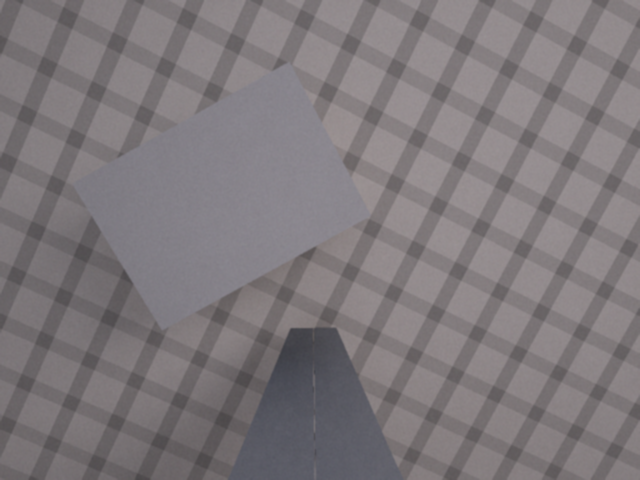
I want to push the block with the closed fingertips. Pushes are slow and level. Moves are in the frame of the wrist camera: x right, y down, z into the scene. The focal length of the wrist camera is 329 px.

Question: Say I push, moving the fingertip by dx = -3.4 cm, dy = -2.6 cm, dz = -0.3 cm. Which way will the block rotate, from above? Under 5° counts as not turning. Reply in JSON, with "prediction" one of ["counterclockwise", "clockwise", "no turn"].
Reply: {"prediction": "clockwise"}
